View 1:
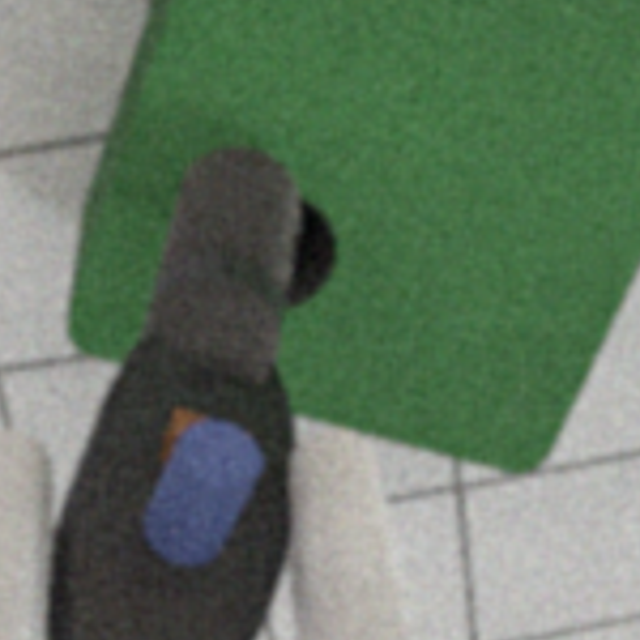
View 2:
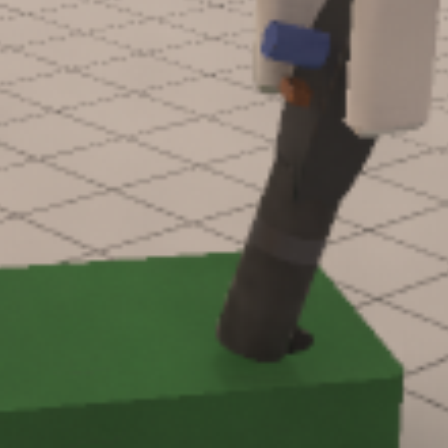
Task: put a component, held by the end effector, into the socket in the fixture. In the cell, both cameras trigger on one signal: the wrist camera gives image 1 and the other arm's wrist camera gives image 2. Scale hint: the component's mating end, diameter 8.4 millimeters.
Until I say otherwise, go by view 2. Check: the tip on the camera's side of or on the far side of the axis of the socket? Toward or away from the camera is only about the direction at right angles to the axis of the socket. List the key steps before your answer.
View 2: tip at (249, 344), socket at (272, 338)
View 1: tip at (240, 194), socket at (272, 252)
Let g be the gap along the axis, d the offset away from view 2's camera, and s the offset to the right in view 2
s ≈ -2.6 mm
In view 2 it looks -0.8 mm out along the axis: 0.91 g + 0.41 d = -0.8
In view 1 it looks -1.6 mm across the axis (right is positive): 0.7 d - 0.71 s = -1.6
Solving: g = 1.3 mm, d = -4.9 mm
Final answer: Camera's side
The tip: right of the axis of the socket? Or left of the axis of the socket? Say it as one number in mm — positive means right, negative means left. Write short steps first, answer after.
Tip at (249, 344), socket at (272, 338)
Gap along the axis ≈ 1.2 mm
Pushed straight in, it lands at (249, 354)
Its miss has a component of 22.5 px left
Scale that way ≈ 8.83 px/mm
Offset = 22.5 / 8.83 = 2.5 mm
Final answer: -2.5
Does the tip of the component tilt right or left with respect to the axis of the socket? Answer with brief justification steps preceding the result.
Tip at (249, 344)
30 mm back along its center line: (336, 101)
If it were straight, that would be at (259, 88)
The difference has a component of 76.8 px right
At about 9.31 px/mm, that's 76.8 / 9.31 = 8.2 mm
Its tail end leans asin(8.2 / 30) = 16° that way, so its tip points left
Final answer: Left
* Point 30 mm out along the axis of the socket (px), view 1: (307, 470)
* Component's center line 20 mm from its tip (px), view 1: (201, 383)
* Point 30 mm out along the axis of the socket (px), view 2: (283, 87)
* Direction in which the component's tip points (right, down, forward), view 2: [-0.30, 0.91, 0.28]
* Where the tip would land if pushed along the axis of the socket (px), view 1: (239, 188)
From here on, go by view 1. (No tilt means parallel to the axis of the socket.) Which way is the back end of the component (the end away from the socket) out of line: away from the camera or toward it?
Away from the camera
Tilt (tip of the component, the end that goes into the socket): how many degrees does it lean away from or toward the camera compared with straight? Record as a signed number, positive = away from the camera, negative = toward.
-12°
